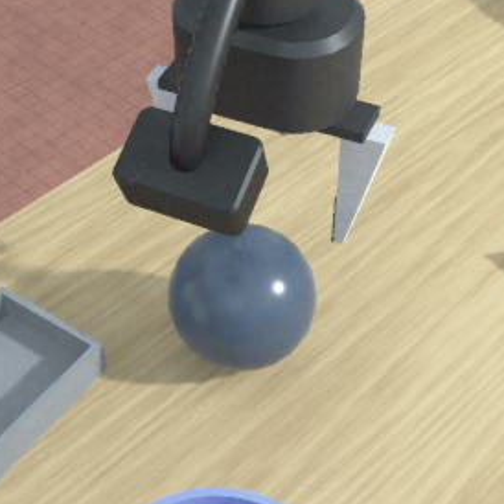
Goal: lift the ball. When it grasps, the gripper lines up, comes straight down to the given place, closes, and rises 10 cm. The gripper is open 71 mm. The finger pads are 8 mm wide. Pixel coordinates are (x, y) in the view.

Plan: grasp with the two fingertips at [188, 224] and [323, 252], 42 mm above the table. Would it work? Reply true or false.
false
